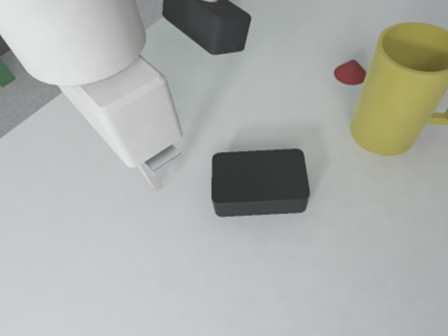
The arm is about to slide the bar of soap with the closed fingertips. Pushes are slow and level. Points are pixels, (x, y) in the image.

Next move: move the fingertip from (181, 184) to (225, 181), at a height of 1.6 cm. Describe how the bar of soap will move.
It slides along with almost no turn.
